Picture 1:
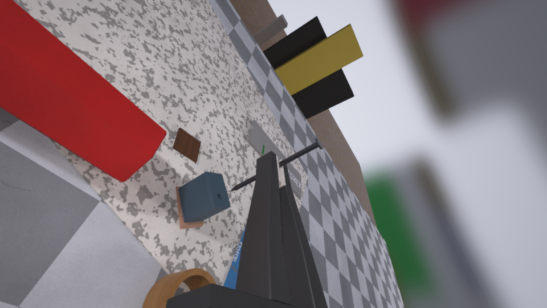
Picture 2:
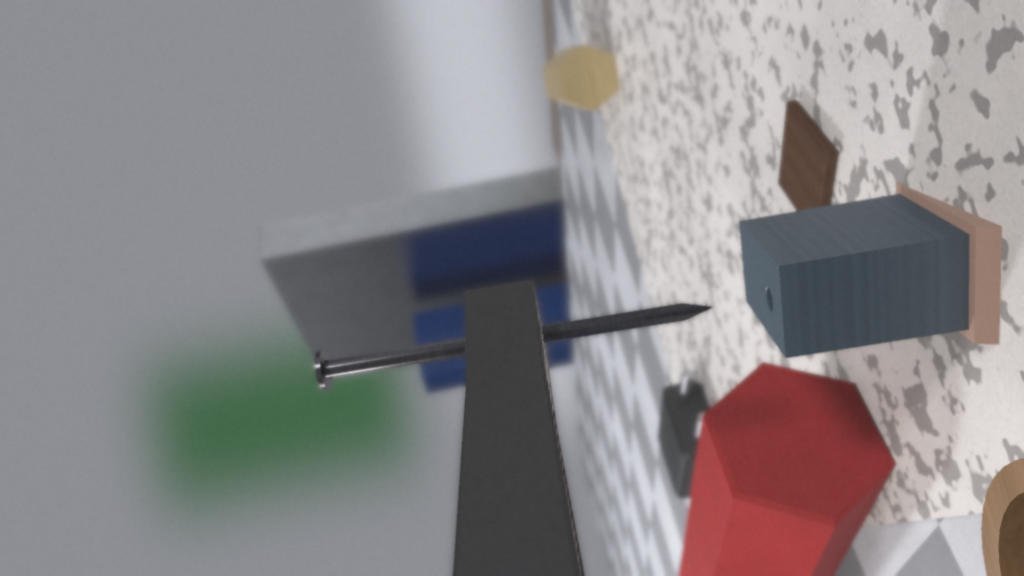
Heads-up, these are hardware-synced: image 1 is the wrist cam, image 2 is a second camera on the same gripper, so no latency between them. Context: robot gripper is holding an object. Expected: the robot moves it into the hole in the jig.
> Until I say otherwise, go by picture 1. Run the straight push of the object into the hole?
Yes. It's lined up and straight, so guide it straight in.
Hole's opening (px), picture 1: (219, 196)
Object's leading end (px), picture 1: (230, 190)
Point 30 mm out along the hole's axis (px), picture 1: (253, 178)
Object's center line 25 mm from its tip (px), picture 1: (259, 175)
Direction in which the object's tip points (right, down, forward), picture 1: [-0.81, 0.45, 0.38]
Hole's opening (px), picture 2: (769, 298)
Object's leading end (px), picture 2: (712, 307)
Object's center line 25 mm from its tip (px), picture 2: (565, 330)
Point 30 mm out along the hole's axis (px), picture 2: (593, 327)
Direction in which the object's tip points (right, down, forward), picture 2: [0.98, -0.16, -0.06]
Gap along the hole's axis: 9.6 mm
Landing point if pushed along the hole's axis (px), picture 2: (769, 297)
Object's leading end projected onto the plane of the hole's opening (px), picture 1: (220, 196)
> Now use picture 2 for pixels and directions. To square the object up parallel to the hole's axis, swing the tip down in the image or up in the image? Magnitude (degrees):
0 degrees
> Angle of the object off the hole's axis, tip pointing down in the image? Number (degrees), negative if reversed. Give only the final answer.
0
